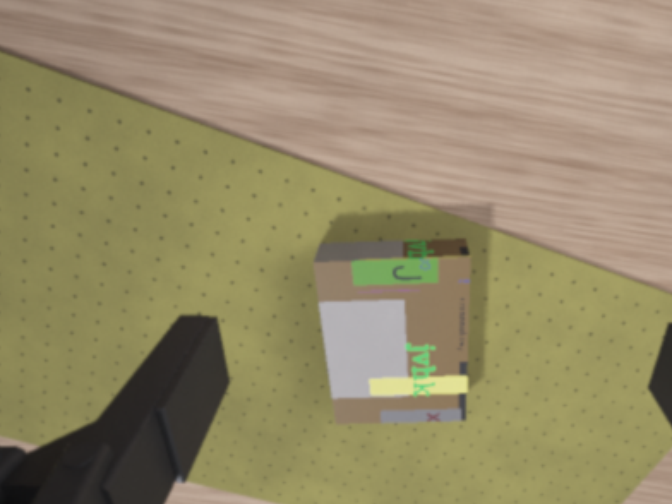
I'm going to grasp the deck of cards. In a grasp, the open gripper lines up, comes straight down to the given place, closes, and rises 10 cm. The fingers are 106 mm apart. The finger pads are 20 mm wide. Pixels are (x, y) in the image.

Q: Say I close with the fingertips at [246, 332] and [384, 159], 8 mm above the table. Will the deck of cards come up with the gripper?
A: No
